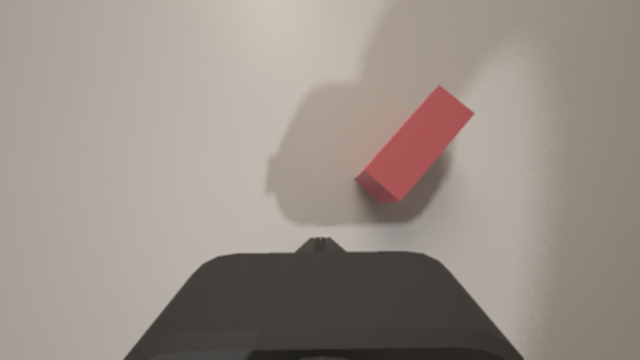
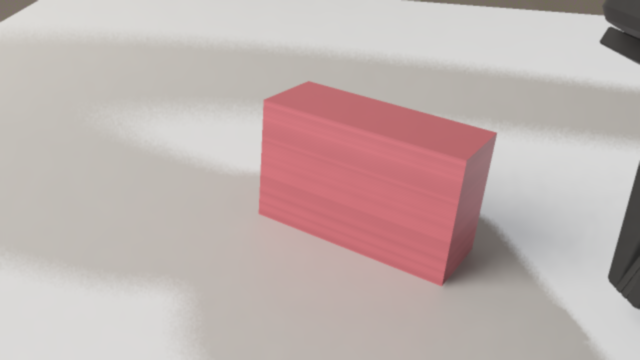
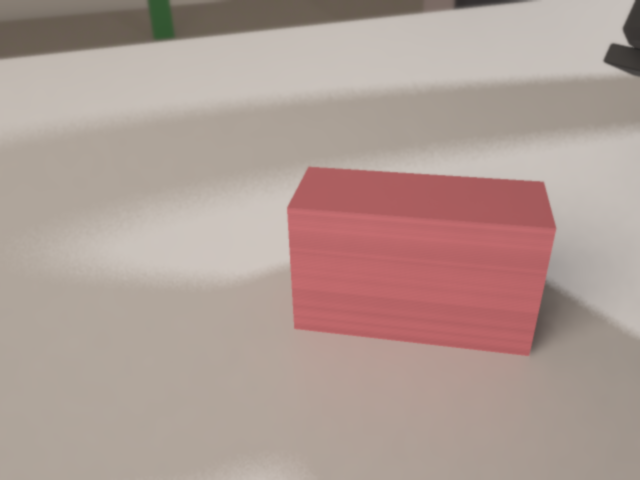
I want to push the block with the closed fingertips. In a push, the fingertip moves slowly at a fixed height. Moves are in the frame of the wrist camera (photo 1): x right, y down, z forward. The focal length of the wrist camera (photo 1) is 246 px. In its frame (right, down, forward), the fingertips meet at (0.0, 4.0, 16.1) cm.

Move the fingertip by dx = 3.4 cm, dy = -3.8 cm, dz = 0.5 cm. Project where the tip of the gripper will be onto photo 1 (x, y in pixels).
(370, 183)

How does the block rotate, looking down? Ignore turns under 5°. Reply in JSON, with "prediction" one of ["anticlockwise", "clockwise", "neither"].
{"prediction": "neither"}

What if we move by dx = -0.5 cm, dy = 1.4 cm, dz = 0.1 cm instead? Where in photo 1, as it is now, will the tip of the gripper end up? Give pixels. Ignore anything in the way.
(313, 261)

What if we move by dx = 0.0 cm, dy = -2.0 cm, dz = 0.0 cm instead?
(320, 210)

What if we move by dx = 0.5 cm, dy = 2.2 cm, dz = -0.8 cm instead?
(328, 279)
